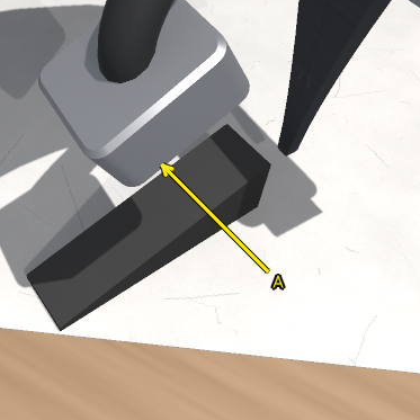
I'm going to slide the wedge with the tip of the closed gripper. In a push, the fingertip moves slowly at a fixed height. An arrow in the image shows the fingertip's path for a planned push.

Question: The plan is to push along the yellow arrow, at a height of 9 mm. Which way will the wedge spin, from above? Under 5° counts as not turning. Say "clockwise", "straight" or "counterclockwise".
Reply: counterclockwise
